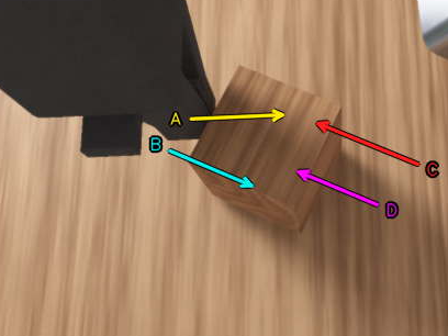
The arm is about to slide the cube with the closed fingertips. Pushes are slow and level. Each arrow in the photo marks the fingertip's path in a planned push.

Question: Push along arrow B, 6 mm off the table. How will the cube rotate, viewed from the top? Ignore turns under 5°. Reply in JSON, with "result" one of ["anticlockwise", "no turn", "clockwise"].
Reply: {"result": "anticlockwise"}
